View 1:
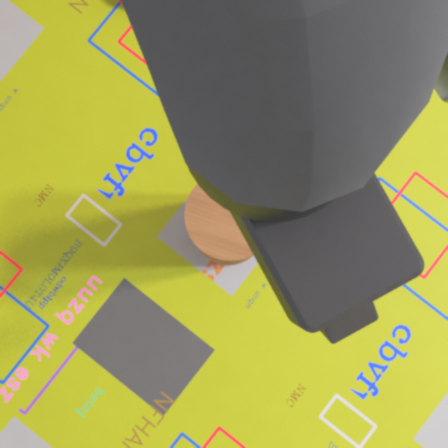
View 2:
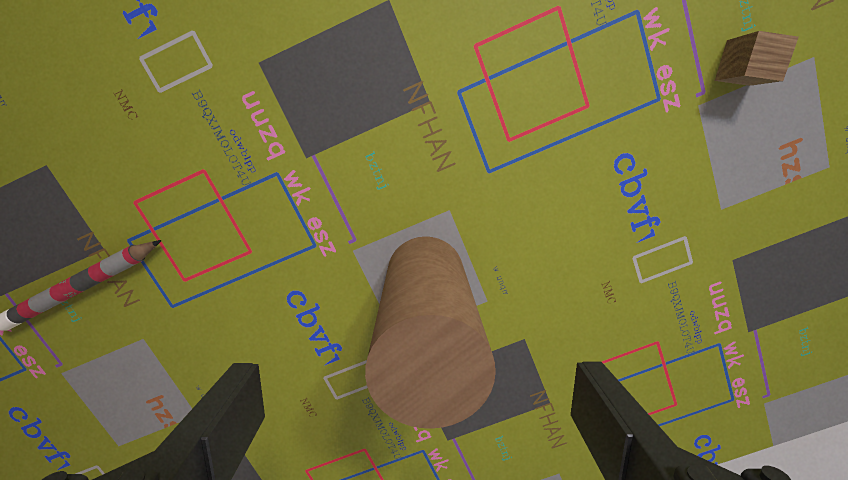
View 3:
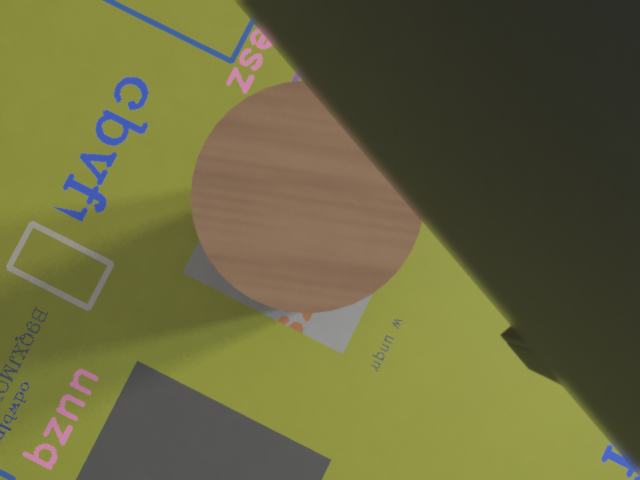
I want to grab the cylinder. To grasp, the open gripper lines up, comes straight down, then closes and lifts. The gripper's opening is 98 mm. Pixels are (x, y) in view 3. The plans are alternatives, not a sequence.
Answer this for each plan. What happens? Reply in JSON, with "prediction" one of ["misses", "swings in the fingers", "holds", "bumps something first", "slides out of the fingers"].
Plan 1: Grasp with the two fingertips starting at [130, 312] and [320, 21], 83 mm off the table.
{"prediction": "slides out of the fingers"}
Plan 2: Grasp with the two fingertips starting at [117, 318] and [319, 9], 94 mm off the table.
{"prediction": "slides out of the fingers"}
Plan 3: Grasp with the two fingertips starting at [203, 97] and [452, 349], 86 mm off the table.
{"prediction": "holds"}
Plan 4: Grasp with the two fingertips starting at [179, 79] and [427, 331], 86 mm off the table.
{"prediction": "holds"}
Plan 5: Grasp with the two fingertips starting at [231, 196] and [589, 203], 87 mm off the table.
{"prediction": "bumps something first"}
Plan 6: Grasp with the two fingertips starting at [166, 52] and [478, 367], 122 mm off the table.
{"prediction": "misses"}
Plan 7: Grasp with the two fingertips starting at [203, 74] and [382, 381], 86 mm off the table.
{"prediction": "holds"}
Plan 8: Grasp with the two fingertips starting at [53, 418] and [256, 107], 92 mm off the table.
{"prediction": "bumps something first"}
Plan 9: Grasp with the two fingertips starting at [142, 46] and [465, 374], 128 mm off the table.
{"prediction": "misses"}
